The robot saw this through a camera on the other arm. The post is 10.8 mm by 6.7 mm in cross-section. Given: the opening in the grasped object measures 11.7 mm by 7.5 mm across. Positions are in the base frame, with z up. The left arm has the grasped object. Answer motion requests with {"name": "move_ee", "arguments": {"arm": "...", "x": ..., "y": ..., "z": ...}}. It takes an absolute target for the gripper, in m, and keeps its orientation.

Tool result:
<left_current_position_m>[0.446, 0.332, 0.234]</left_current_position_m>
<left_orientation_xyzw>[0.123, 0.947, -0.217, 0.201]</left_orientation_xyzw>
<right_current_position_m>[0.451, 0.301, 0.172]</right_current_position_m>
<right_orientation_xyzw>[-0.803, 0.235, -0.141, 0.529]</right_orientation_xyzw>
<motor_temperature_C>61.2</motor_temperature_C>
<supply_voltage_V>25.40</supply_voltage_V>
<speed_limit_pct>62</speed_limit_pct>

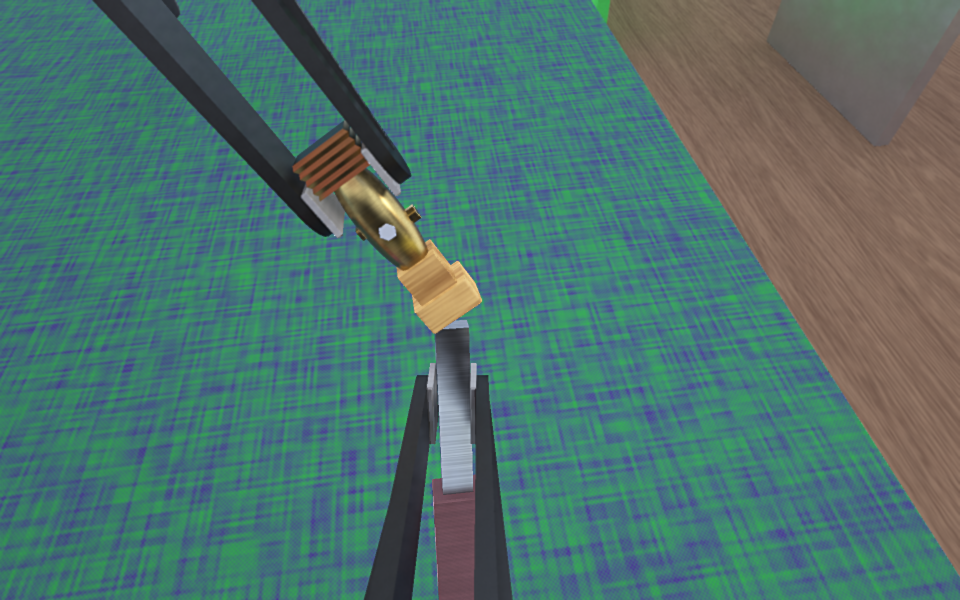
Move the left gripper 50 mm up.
{"name": "move_ee", "arguments": {"arm": "left", "x": 0.446, "y": 0.332, "z": 0.284}}
